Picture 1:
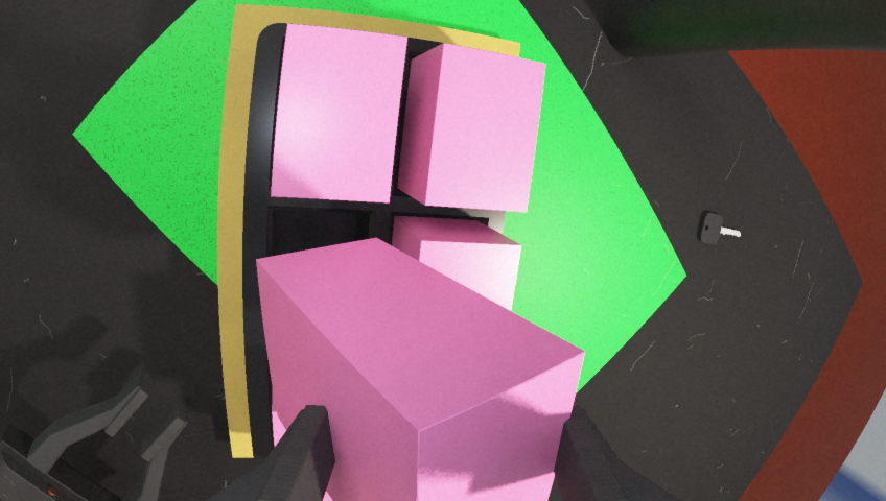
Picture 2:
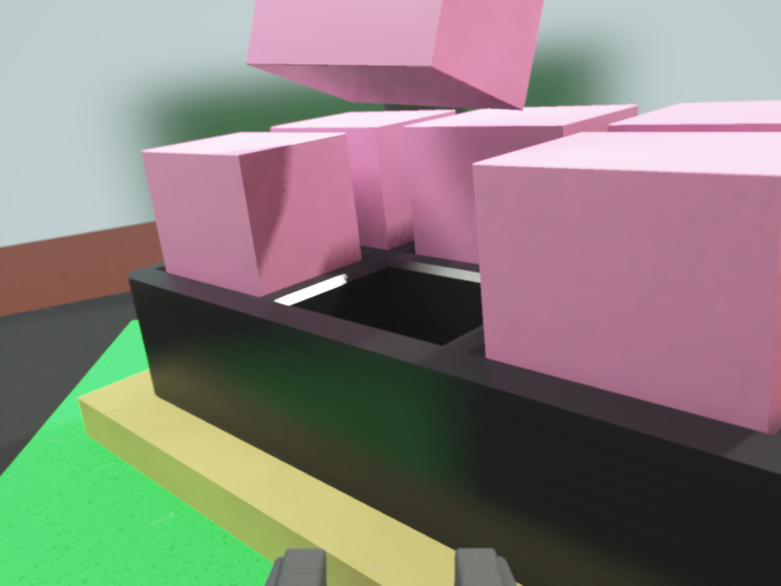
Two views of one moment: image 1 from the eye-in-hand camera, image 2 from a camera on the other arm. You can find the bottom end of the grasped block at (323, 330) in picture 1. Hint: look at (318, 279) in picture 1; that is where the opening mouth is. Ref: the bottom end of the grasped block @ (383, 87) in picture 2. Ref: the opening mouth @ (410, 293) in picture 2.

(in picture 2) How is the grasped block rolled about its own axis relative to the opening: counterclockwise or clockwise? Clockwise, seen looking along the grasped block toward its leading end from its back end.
Counterclockwise

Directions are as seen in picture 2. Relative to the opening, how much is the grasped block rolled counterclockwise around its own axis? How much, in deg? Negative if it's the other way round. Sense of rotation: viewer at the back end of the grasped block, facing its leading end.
6

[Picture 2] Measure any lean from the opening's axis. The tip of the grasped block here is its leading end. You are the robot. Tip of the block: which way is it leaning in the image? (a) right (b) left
b

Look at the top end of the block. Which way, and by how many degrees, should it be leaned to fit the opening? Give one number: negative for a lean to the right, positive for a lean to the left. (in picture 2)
+16°

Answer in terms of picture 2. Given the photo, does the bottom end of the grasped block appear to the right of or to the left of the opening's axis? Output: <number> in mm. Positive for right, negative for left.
-1.3

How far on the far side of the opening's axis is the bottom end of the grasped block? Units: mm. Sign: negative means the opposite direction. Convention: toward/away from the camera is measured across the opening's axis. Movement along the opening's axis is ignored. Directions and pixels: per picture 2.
-0.5

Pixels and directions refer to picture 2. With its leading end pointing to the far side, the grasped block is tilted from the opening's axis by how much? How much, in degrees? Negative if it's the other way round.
-13

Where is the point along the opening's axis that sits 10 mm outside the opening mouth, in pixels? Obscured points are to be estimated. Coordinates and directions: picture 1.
(319, 287)

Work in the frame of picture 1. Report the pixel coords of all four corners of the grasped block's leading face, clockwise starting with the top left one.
(255, 259), (376, 237), (377, 383), (277, 415)

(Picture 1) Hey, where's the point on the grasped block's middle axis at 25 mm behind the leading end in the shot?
(360, 367)

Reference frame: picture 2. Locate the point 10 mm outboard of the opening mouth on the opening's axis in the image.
(406, 257)

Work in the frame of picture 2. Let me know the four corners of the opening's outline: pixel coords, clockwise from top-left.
(283, 299), (388, 260), (546, 287), (441, 341)

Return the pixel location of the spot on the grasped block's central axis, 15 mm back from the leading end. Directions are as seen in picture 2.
(394, 24)

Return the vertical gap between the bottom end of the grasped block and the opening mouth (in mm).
53.4

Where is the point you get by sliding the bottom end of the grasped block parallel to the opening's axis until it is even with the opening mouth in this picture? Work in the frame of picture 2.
(405, 294)

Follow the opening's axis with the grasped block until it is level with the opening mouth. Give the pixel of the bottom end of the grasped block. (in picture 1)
(315, 278)

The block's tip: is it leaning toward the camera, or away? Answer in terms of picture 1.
toward

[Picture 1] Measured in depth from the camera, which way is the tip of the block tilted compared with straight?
Toward the camera
